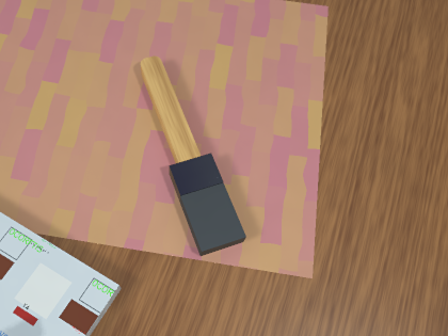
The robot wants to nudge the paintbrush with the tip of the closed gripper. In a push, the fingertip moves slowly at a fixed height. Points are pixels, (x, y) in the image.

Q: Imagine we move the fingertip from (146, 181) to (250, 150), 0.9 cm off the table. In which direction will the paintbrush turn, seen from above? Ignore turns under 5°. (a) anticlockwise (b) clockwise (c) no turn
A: a
